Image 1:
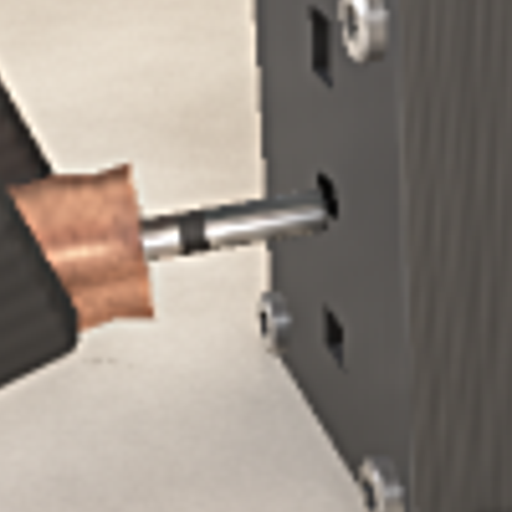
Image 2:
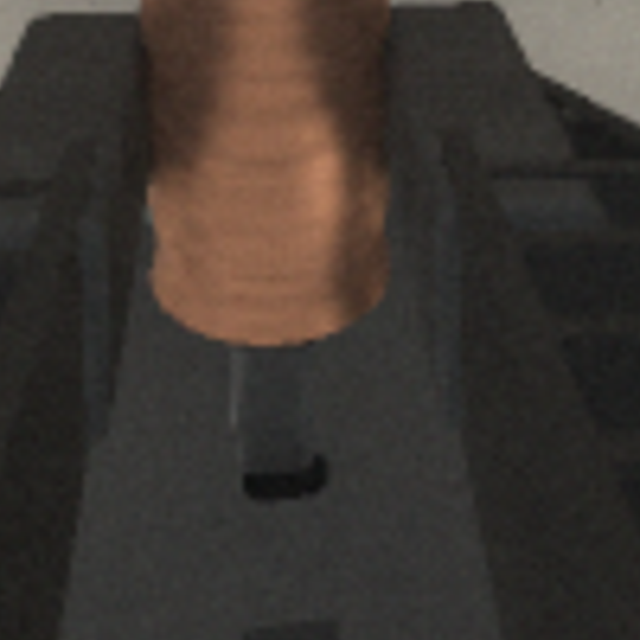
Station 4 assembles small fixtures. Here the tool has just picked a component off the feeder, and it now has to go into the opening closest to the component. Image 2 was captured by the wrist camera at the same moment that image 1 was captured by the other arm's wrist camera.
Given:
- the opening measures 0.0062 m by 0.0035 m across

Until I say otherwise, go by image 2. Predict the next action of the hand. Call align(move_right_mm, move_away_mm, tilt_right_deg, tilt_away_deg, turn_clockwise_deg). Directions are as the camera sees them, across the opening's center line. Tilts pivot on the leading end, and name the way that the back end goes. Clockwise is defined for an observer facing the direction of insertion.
align(0.5, -1.2, -10, -4, 1)
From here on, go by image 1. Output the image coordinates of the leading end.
(324, 209)
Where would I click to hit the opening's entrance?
(327, 195)
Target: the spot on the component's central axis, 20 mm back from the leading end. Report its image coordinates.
(106, 246)
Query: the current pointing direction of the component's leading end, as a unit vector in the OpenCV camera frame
[0.98, -0.17, -0.04]
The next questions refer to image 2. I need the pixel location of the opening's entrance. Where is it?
(286, 477)
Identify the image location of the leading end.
(275, 460)
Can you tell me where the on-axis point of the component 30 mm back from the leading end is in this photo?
(267, 101)
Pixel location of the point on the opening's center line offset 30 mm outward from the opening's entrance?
(209, 153)
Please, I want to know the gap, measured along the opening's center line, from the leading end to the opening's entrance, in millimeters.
0.5 mm
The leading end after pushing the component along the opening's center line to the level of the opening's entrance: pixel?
(276, 465)
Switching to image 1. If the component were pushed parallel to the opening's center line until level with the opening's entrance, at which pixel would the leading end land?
(330, 209)
